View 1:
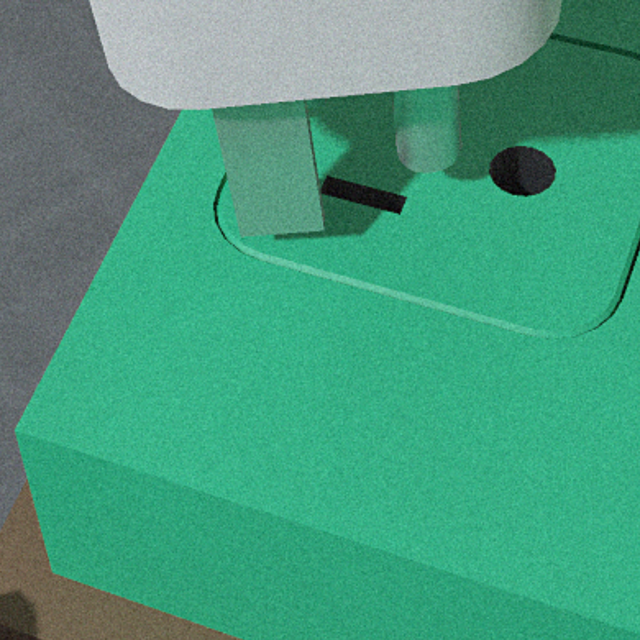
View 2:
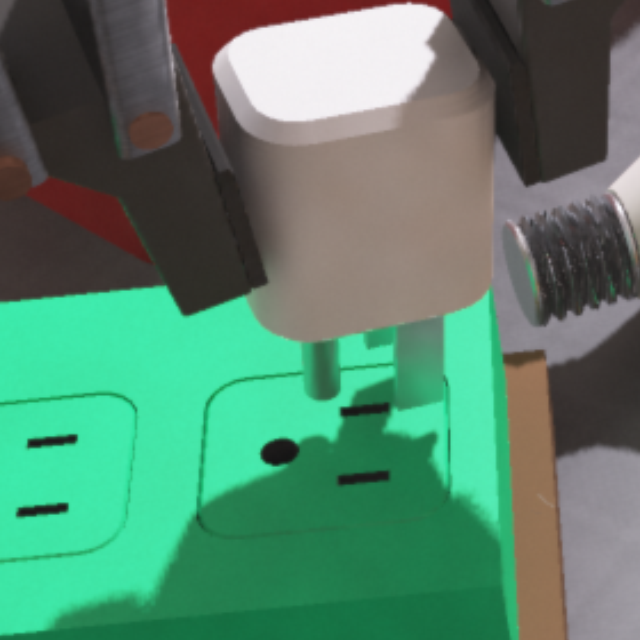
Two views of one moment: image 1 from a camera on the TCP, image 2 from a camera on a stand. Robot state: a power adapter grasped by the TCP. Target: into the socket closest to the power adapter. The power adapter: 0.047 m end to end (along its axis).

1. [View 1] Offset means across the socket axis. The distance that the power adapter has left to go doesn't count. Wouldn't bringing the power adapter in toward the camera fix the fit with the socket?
No
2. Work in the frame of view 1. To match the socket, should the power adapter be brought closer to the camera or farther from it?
Farther
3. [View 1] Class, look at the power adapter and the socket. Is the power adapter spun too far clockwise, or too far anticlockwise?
anticlockwise
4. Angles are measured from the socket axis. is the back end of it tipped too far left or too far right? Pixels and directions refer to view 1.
left
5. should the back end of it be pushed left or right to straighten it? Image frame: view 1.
right
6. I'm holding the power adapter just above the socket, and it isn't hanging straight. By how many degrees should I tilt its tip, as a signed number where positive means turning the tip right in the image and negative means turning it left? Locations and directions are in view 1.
-7.5°
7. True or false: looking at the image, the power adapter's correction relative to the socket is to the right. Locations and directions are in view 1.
True
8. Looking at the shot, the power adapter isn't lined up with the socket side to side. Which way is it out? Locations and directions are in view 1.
Left
